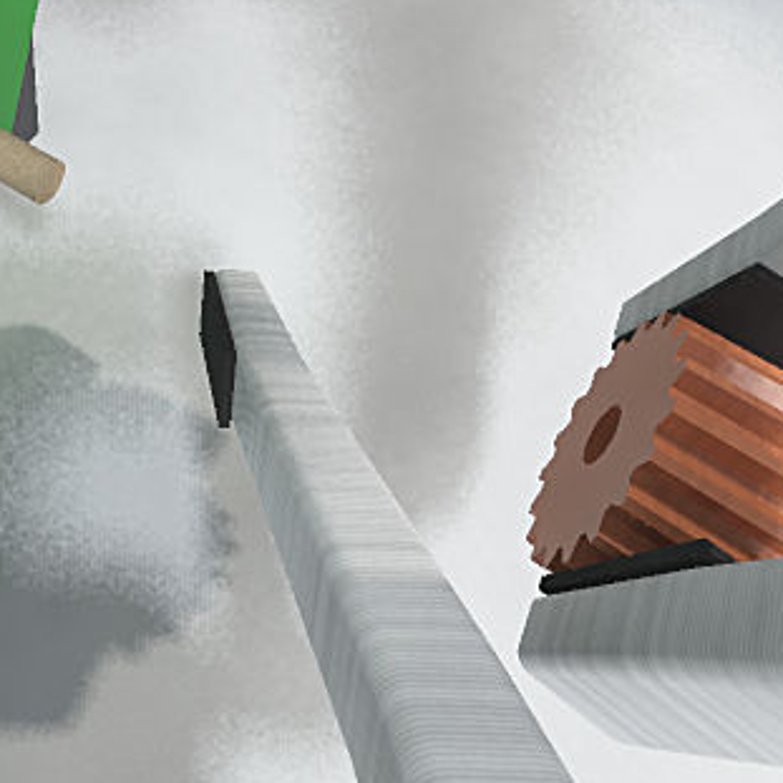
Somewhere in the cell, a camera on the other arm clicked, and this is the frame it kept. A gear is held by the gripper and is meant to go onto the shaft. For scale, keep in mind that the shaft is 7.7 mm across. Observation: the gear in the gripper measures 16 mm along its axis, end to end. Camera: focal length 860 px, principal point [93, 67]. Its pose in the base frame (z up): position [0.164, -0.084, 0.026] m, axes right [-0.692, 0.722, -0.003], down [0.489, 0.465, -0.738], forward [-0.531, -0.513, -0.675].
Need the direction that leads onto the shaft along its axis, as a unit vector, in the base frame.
[0.14, -0.99, 0.00]
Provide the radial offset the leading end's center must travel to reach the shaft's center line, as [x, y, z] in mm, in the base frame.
[7.7, 1.1, 0.2]
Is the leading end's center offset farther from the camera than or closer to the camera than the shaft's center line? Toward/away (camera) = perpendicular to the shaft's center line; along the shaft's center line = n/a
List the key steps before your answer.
Leading end at [601, 434], shaft at [50, 182]
Gap along the axis ≈ 80.8 mm
Pushed straight on, it lands at [79, 154]
Its miss has a component of 11.5 px farther from the camera
Scale that way ≈ 2.52 px/mm
Offset = 11.5 / 2.52 = 4.6 mm
Final answer: farther
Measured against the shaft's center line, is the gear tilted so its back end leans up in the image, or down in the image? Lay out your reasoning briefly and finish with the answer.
Leading end at [601, 434]
10 mm back along its center line: [686, 486]
If it were straight, that would be at [691, 482]
The difference has a component of 5.5 px down in the image
At about 8.39 px/mm, that's 5.5 / 8.39 = 0.7 mm
Its back end leans asin(0.7 / 10) = 4° that way, so its leading end points up in the image
Final answer: down
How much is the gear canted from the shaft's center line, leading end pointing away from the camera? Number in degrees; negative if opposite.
-5
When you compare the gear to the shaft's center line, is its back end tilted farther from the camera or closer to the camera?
farther
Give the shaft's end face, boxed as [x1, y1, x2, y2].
[35, 161, 65, 204]
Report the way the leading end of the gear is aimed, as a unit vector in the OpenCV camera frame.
[-0.81, -0.47, 0.36]
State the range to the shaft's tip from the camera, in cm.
13.9 cm
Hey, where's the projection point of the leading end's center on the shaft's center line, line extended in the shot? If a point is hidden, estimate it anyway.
[587, 486]
